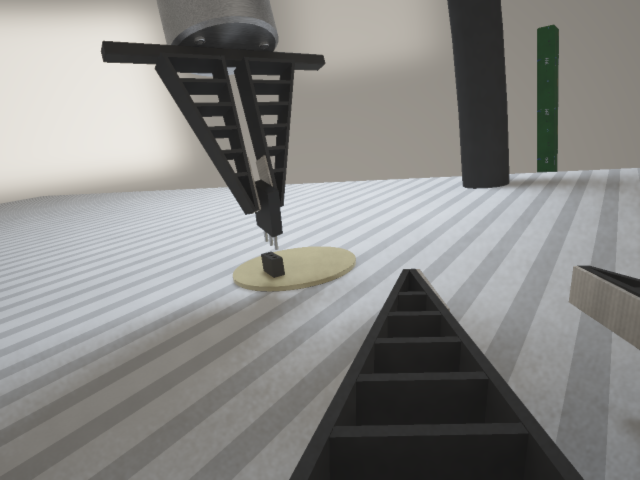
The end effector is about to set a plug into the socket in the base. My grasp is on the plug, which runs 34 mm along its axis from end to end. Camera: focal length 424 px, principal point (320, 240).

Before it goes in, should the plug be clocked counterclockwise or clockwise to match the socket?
clockwise
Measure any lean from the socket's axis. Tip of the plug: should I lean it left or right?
Right.
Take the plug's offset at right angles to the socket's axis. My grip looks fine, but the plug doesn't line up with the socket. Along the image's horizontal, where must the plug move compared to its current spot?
To the left of it.
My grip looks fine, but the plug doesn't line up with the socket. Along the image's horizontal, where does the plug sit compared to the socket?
To the right of it.
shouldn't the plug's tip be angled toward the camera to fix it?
yes
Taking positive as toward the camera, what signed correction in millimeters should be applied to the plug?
-11 mm
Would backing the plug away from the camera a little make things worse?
No
